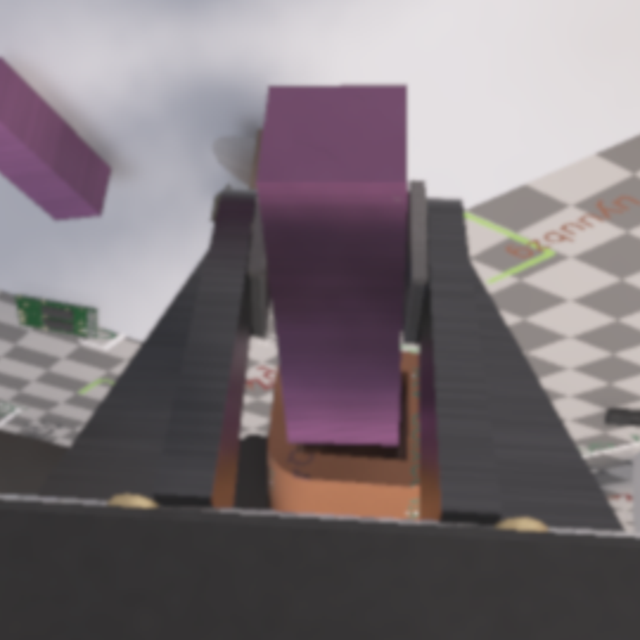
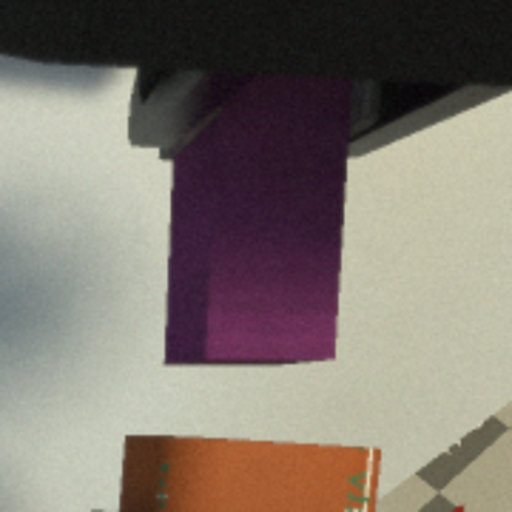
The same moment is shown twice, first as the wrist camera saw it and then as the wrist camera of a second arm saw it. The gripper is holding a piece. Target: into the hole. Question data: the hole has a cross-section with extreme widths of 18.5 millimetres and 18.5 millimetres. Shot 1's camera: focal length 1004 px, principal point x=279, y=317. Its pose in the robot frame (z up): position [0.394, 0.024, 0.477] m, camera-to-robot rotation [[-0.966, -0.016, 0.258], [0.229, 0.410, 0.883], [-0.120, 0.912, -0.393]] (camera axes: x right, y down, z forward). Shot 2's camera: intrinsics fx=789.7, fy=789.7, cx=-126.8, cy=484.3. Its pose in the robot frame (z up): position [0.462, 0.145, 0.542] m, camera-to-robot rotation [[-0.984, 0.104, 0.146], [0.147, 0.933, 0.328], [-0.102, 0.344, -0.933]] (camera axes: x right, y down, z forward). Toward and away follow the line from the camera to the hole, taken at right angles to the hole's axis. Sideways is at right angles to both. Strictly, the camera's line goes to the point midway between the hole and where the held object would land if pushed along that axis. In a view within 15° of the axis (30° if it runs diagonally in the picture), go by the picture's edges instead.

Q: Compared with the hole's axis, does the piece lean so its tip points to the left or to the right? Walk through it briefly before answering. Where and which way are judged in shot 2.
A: Tip at x=242, y=362
30 mm back along its center line: x=254, y=145
If it were straight, that would be at x=262, y=148
The difference has a component of 9.0 px to the left
At about 7.92 px/mm, that's 9.0 / 7.92 = 1.1 mm
Its tail end leans asin(1.1 / 30) = 2° that way, so its tip points to the right
Final answer: Right

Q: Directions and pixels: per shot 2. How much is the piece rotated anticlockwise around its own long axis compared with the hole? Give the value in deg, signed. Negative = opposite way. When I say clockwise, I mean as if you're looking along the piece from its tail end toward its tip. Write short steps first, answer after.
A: Across its tip, its midline runs from x=183, y=362 to x=302, y=362
Matched to the hole, that would run from x=183, y=362 to x=303, y=362
So it's rolled about 1° anticlockwise
Final answer: 1

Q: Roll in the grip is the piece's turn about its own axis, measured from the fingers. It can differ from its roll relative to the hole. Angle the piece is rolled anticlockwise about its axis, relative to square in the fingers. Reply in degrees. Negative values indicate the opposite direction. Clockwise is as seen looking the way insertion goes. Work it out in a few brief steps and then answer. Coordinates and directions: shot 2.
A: Across its tip, its midline runs from x=183, y=362 to x=302, y=362
Square in the fingers, that would run from x=183, y=362 to x=302, y=362
So it's rolled about 0°
Final answer: 0

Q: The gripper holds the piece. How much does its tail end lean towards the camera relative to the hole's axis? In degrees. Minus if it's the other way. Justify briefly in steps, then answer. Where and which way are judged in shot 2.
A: Tip at x=242, y=362
30 mm back along its center line: x=254, y=145
If it were straight, that would be at x=262, y=148
The difference has a component of 4.5 px nearer to the camera
At about 2.55 px/mm, that's 4.5 / 2.55 = 1.8 mm
Its tail end leans asin(1.8 / 30) = 3° that way, so its tip points further from the camera
Final answer: 3

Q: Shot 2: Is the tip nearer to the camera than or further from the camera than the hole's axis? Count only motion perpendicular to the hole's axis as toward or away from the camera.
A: Nearer

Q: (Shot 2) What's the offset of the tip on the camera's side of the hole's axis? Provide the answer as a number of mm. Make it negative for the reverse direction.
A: 5.6

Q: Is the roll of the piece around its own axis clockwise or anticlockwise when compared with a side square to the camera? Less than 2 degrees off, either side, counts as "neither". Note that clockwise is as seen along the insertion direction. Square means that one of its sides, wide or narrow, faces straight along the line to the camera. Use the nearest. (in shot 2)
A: Anticlockwise
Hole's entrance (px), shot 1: x=354, y=410
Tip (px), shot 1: x=344, y=397
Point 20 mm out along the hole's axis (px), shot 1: x=360, y=337
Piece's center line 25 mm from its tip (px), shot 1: x=340, y=298
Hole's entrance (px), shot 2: x=233, y=441
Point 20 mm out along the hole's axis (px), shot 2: x=245, y=307
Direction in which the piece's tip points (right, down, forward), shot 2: [0.00, 0.99, 0.10]
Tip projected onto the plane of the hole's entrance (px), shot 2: x=235, y=440
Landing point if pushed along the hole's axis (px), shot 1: x=342, y=436
